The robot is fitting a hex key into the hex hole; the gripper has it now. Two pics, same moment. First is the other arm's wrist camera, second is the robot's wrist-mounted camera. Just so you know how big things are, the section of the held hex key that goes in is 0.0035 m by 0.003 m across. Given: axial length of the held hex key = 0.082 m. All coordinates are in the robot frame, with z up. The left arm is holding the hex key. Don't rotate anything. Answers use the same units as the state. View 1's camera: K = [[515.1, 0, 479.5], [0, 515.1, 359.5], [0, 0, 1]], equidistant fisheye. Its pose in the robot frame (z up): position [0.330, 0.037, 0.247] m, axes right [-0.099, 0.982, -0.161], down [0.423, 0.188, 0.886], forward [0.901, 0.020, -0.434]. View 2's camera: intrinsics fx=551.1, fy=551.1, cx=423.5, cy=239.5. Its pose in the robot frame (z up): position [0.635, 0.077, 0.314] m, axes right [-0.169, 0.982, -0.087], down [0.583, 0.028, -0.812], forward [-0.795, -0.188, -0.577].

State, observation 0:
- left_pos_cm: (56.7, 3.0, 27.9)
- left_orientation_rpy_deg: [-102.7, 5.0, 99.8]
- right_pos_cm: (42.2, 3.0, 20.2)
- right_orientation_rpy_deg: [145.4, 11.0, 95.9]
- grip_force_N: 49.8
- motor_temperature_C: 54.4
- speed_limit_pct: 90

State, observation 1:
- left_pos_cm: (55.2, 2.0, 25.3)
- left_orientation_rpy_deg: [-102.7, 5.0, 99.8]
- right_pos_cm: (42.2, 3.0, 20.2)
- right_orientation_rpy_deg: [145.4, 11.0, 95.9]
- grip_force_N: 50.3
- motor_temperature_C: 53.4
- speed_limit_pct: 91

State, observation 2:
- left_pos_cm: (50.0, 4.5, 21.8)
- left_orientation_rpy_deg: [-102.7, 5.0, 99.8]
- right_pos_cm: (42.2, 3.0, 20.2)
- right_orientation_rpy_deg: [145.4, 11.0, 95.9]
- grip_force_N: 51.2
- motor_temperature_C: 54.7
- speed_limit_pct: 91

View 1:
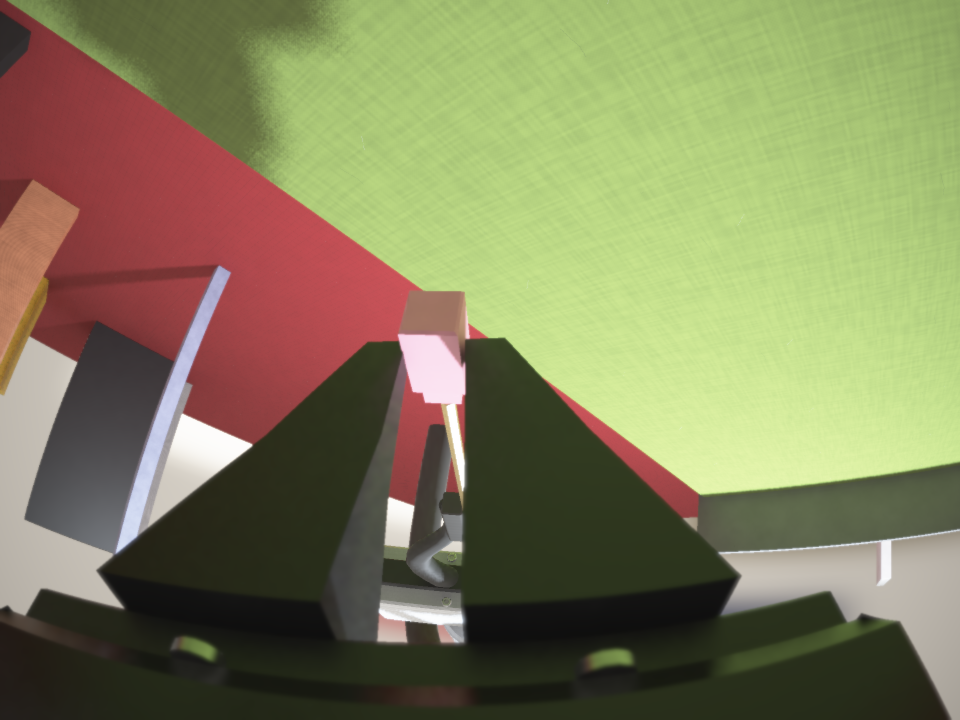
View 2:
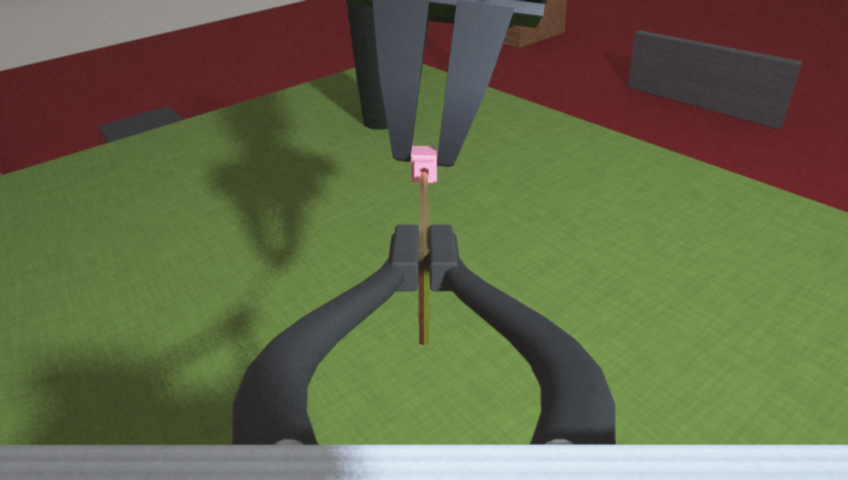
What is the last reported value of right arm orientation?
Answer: [145.4, 11.0, 95.9]
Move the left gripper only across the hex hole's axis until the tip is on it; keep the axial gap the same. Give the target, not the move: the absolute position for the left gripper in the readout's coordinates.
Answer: (50.0, 4.5, 21.8)
